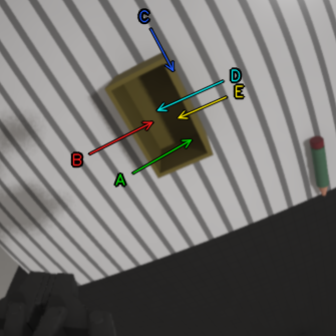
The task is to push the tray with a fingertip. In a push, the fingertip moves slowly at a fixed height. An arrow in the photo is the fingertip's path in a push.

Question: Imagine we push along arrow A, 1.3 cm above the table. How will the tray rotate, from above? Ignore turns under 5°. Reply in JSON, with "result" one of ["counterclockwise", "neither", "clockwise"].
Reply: {"result": "counterclockwise"}
